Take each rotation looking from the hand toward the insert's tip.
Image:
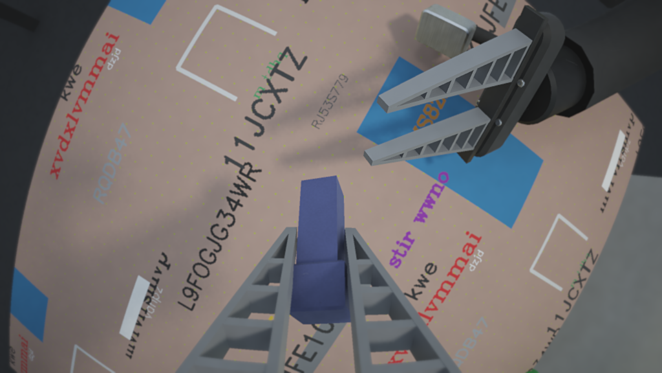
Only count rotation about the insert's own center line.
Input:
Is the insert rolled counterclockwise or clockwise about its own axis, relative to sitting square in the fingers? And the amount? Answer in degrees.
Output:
Counterclockwise, 15 degrees
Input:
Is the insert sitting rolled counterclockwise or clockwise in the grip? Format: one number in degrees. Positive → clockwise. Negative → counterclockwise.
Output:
-15
